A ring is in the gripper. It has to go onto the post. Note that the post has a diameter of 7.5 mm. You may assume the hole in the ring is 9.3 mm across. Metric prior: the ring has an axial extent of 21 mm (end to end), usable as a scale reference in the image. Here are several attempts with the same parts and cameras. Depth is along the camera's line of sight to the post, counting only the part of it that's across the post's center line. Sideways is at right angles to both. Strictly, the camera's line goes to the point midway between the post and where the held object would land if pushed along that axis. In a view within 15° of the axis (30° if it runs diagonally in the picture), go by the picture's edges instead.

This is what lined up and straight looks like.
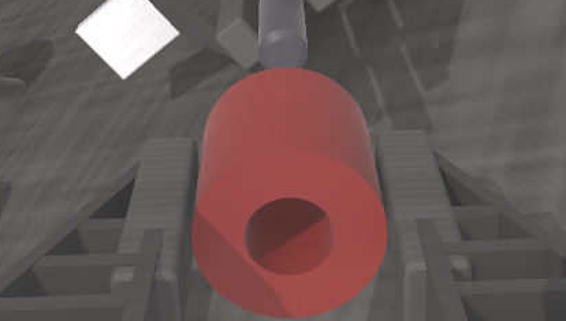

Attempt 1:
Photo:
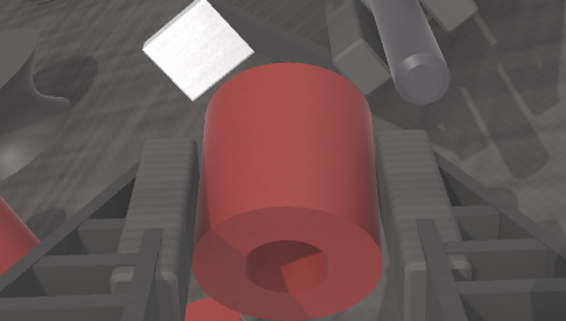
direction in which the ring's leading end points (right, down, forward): [0.01, -0.66, 0.75]
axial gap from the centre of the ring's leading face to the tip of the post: 11.6 mm

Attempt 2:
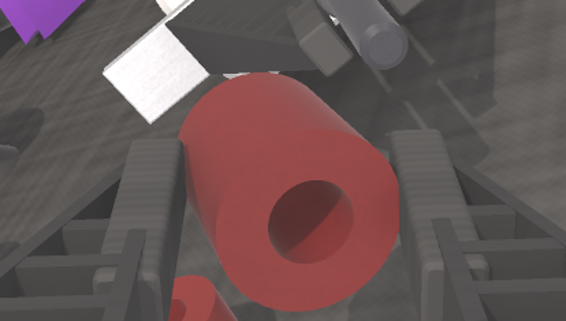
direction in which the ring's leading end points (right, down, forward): [-0.30, -0.24, 0.92]
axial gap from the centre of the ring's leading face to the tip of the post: 26.6 mm

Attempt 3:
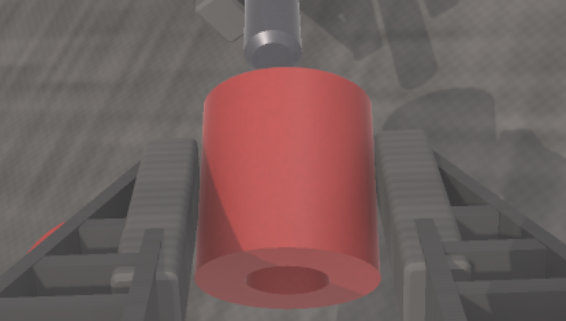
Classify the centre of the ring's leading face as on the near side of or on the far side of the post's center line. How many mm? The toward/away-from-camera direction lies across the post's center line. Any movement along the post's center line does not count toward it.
far side, 0.1 mm
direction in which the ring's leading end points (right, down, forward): [0.00, -0.84, 0.54]
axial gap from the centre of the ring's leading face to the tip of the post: 9.7 mm

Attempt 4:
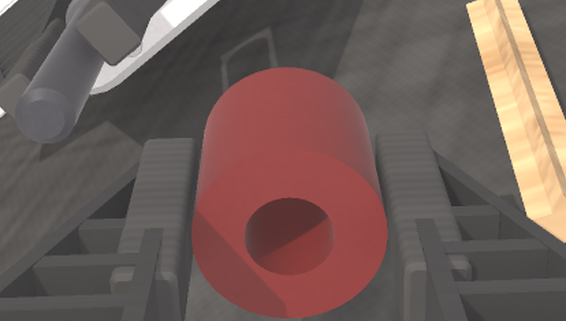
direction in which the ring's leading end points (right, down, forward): [-0.01, -0.37, 0.93]
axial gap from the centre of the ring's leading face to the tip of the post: 1.8 mm

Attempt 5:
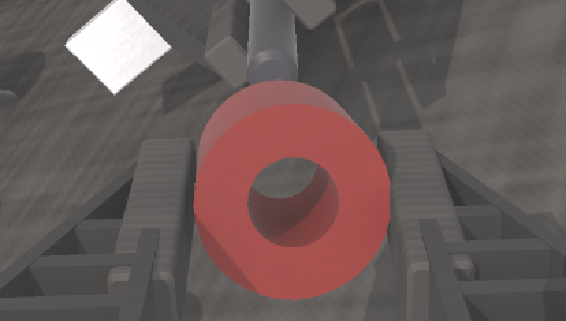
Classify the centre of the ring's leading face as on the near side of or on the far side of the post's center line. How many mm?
far side, 1.5 mm
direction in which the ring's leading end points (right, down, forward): [-0.07, -0.08, 0.99]
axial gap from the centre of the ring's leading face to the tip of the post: 23.1 mm

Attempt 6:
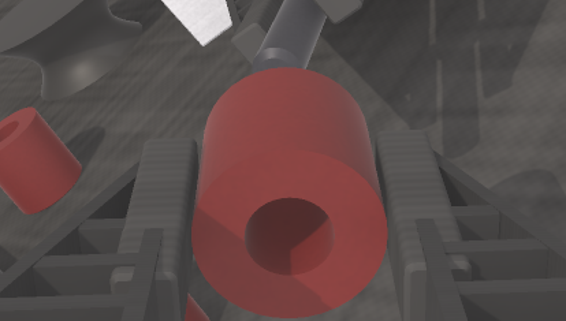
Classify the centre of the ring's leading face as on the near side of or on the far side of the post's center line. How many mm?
near side, 4.5 mm
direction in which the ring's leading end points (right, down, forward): [-0.01, -0.37, 0.93]
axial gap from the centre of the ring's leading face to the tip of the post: 21.7 mm

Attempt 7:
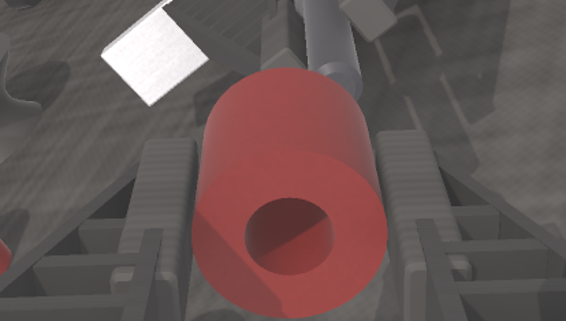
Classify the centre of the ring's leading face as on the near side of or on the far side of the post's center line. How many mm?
near side, 1.4 mm
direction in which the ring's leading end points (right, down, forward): [-0.01, -0.37, 0.93]
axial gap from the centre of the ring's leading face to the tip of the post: 18.1 mm
